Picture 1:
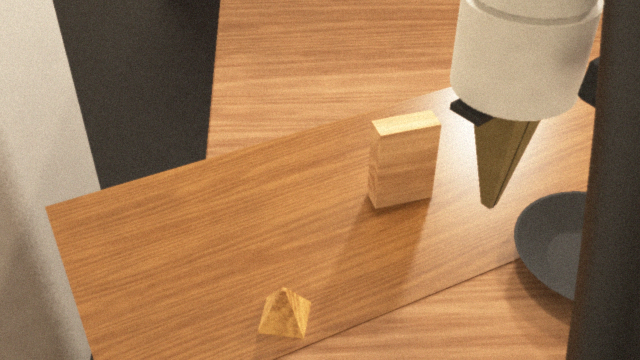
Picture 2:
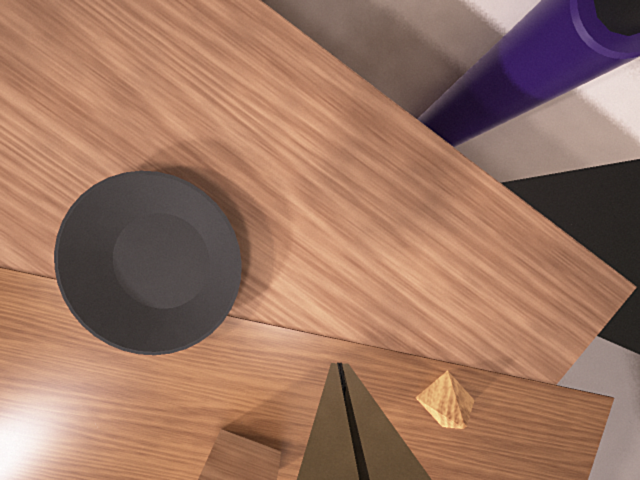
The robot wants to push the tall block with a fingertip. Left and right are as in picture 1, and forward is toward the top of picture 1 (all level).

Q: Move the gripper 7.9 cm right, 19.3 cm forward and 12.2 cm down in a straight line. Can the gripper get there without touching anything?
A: Yes
